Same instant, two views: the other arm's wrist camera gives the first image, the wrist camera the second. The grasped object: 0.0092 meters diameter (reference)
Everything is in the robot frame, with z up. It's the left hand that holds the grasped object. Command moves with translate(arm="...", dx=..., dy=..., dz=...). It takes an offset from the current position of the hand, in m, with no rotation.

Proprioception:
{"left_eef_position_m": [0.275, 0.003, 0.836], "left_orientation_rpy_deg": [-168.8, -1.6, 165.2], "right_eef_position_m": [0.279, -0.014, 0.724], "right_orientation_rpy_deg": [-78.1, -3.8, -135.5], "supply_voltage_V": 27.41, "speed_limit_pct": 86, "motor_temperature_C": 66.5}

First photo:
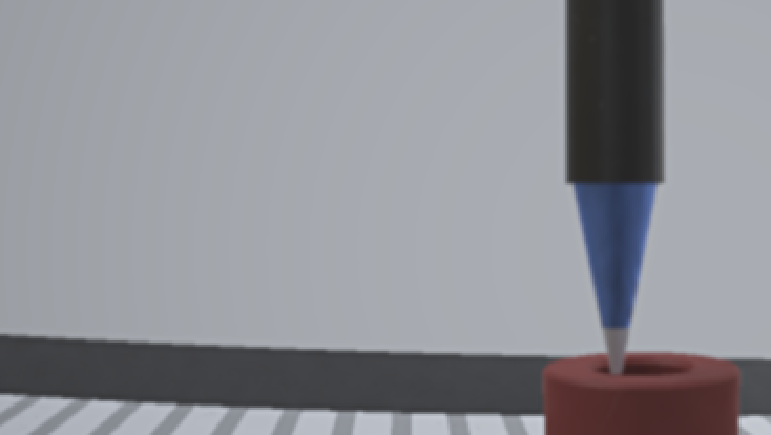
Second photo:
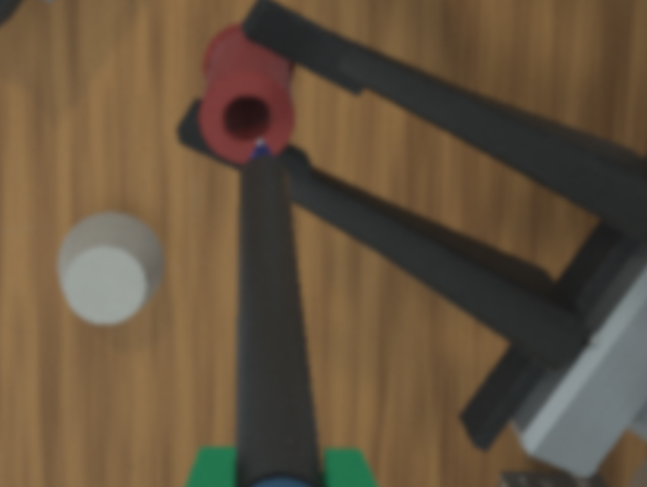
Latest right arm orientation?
[-78.1, -3.8, -135.5]

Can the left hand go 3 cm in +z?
translate(arm="left", dx=0.000, dy=0.000, dz=0.030)
